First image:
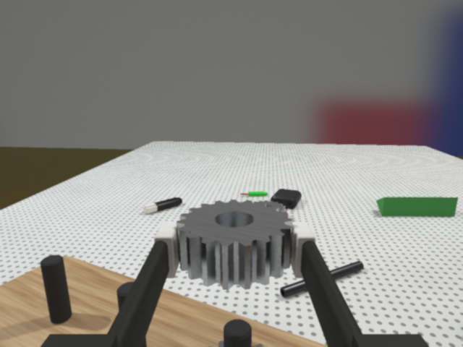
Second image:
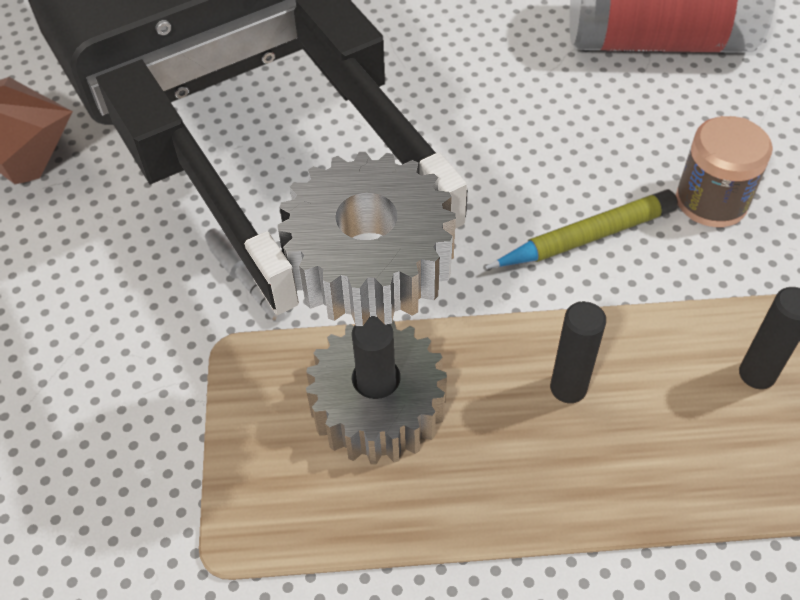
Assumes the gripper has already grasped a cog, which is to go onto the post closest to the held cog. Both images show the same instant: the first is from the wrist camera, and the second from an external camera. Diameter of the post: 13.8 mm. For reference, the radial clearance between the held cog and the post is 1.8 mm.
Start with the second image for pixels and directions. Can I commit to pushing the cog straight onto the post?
Yes. It's lined up and straight, so push it straight on.
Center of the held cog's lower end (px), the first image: (234, 256)
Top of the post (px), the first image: (237, 327)
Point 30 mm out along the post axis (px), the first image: (237, 272)
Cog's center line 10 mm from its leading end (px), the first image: (234, 236)
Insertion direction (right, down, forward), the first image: [0.00, 0.96, 0.27]
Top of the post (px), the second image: (372, 331)
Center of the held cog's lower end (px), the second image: (369, 255)
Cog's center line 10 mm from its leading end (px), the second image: (367, 234)
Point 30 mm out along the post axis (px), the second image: (367, 276)
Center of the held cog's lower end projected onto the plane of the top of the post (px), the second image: (374, 328)
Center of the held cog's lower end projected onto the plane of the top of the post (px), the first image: (234, 328)
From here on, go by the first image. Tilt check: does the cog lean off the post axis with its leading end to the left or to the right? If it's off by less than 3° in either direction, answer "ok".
ok
